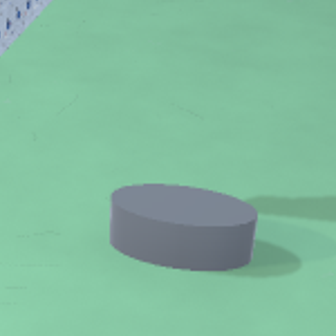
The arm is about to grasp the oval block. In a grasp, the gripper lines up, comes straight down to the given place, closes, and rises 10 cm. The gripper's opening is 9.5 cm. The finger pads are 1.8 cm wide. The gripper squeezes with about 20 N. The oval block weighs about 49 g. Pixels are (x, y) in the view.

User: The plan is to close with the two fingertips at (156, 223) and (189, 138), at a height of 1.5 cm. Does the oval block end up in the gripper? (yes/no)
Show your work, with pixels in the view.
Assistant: Way in: a finger hits the oval block at (139, 202).
Answer: no
